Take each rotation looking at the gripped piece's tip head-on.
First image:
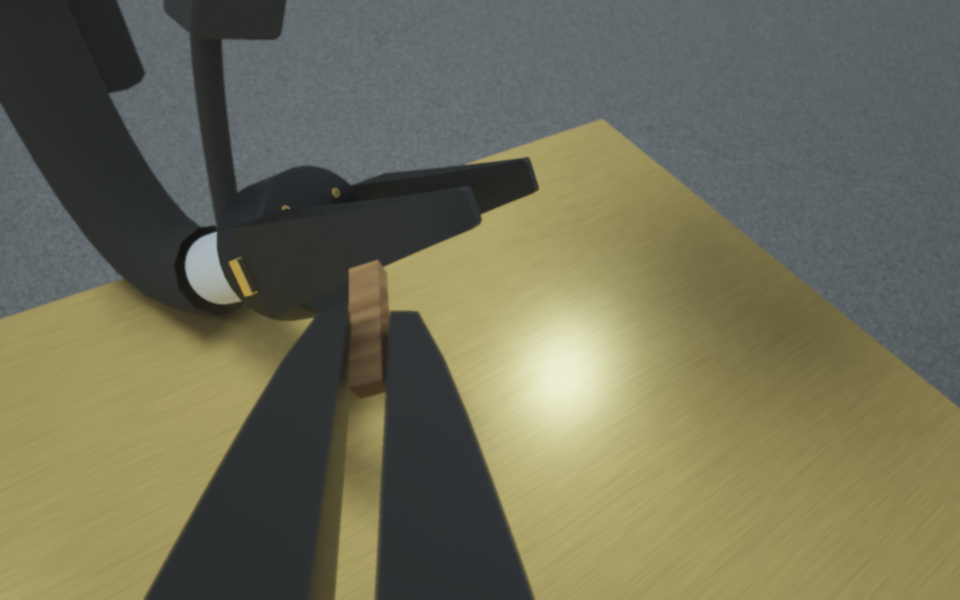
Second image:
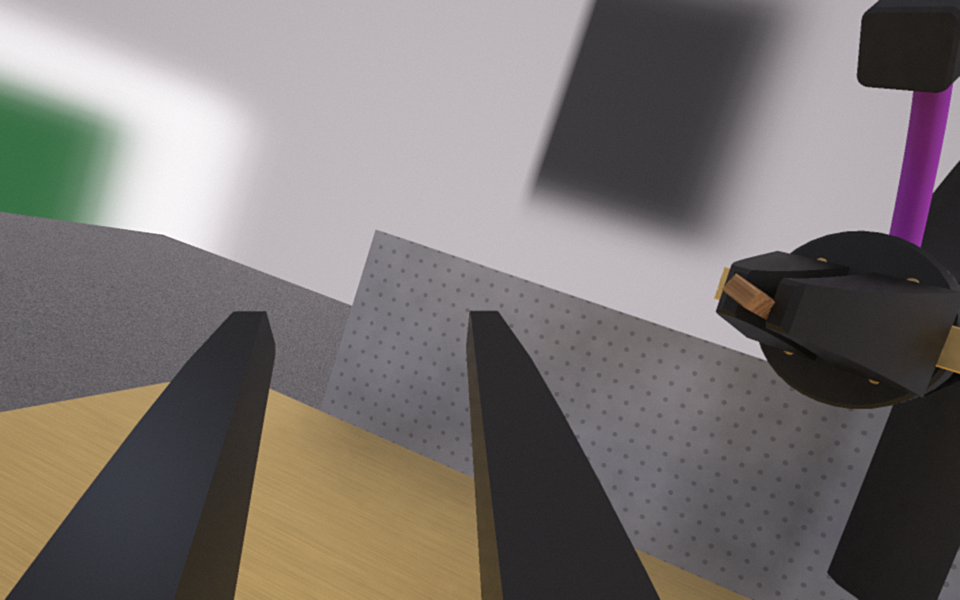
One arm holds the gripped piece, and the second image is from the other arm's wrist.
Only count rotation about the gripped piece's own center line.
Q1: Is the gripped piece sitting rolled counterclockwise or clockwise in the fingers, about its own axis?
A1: Clockwise
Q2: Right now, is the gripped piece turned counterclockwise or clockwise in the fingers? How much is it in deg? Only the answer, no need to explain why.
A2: 21.9 deg clockwise
